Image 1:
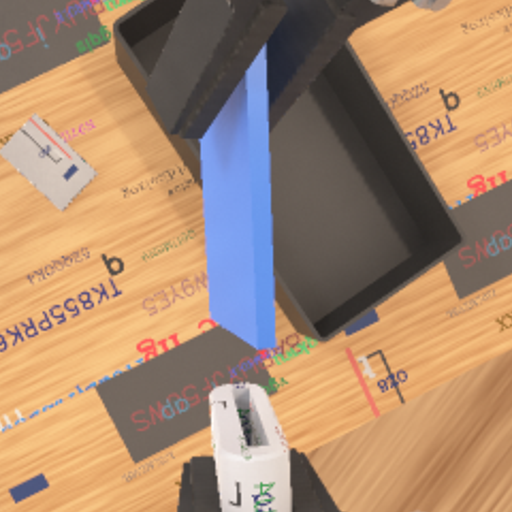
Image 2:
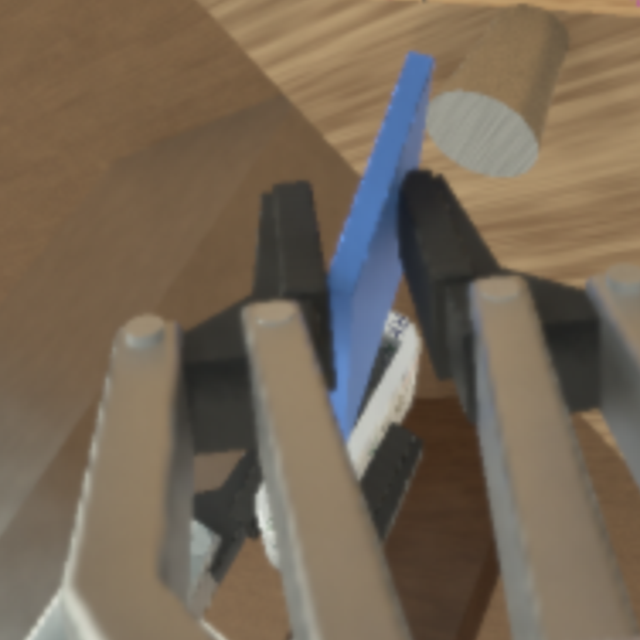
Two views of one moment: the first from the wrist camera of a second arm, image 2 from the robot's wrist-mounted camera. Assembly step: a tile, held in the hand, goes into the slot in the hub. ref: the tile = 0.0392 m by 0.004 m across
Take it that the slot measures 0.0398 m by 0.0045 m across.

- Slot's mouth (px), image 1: (248, 413)
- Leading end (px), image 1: (239, 331)
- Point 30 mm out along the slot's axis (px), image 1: (240, 280)
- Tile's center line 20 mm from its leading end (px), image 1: (235, 244)
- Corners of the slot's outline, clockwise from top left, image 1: (231, 388), (248, 387), (270, 445), (247, 447)
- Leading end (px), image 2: (365, 352)
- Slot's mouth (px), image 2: (345, 420)
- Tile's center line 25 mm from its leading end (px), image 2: (370, 297)
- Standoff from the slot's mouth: 17.2 mm
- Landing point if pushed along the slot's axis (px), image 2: (363, 384)
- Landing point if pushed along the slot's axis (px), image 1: (243, 402)
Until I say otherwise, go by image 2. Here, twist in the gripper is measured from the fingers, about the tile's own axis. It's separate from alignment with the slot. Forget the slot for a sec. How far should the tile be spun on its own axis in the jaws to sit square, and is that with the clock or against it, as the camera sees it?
25 degrees against the clock
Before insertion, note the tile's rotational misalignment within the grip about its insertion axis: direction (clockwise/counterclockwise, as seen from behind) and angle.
Clockwise, 25°
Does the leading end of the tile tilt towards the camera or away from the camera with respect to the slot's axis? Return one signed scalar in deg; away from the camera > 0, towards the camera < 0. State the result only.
0
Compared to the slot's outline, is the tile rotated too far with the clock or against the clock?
against
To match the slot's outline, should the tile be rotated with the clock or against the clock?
with
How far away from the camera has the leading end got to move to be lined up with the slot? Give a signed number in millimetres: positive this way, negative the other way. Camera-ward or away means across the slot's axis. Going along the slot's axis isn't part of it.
-7.3
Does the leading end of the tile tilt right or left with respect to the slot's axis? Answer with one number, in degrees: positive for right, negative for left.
-1
